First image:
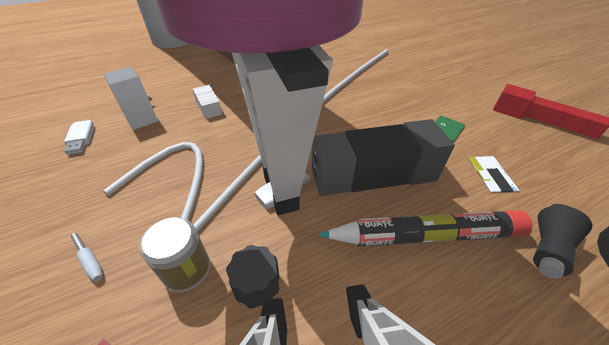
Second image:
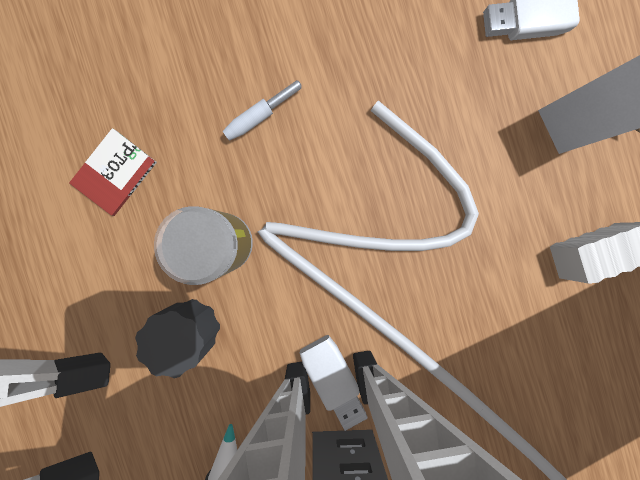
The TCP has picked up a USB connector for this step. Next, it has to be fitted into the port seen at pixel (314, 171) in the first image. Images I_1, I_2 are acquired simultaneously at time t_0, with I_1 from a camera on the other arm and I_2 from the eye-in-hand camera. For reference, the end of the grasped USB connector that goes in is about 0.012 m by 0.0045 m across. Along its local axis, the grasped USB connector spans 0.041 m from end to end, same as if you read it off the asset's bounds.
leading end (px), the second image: (355, 422)
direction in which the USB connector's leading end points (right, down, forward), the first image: [0.78, -0.46, 0.41]
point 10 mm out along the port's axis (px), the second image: (350, 420)
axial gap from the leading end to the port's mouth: 6.6 mm
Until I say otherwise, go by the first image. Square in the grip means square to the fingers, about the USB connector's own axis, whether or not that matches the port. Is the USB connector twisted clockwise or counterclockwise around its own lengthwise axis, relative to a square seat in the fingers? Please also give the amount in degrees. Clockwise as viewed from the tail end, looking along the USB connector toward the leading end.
0°
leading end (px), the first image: (305, 174)
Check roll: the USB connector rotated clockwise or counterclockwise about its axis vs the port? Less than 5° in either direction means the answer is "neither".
neither
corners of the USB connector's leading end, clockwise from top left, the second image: (343, 425), (366, 412), (368, 418), (344, 431)
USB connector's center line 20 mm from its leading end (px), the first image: (284, 186)
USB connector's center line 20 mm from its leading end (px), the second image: (335, 383)
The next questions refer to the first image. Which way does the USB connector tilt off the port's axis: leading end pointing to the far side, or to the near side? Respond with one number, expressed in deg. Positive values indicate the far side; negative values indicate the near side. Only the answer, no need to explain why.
+18
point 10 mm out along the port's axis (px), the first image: (301, 173)
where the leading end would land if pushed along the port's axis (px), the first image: (313, 172)
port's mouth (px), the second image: (350, 442)
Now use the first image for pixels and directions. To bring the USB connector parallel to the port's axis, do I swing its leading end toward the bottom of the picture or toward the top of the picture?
down
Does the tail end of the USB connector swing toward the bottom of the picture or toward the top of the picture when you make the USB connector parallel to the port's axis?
up
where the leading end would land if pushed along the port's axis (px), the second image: (355, 436)
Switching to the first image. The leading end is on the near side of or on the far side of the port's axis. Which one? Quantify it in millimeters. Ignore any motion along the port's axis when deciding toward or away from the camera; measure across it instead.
5.1 mm to the far side
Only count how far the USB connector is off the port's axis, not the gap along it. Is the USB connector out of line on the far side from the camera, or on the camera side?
On the far side from the camera, 5.1 mm.
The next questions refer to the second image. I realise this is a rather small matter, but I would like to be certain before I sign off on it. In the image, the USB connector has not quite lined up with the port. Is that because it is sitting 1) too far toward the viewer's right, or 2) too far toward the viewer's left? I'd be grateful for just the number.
1
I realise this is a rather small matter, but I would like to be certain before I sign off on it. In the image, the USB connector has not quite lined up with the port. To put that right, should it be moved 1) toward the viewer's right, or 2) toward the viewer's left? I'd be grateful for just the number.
2
